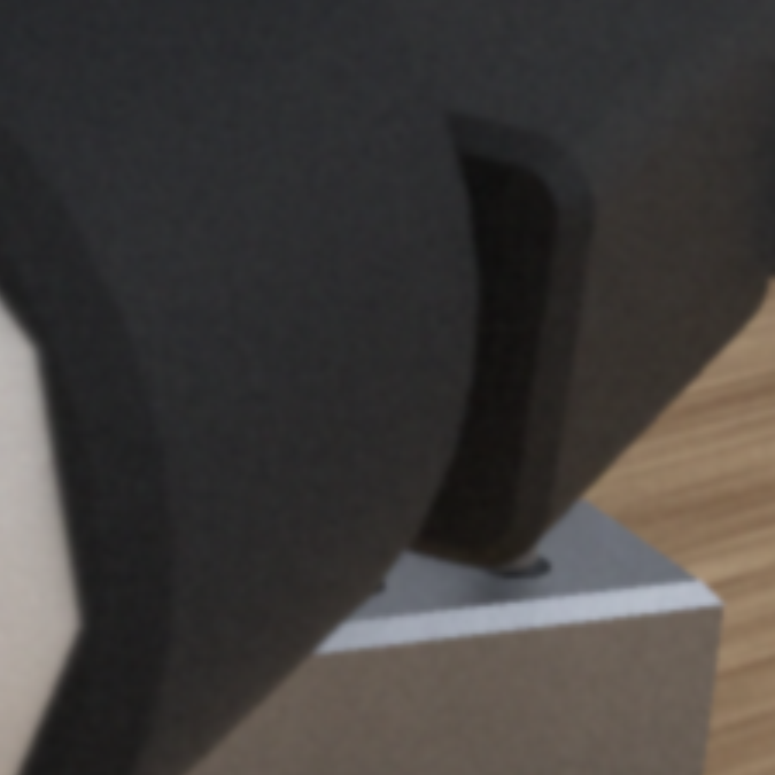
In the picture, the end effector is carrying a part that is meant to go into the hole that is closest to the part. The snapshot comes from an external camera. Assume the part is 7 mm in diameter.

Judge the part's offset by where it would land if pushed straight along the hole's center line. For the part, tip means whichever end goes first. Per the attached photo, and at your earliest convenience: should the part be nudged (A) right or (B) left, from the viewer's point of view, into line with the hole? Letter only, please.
A
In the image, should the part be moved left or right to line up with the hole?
Right
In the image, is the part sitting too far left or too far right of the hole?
Left
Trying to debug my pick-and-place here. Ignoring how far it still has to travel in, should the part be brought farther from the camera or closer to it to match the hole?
Farther
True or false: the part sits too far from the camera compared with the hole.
False
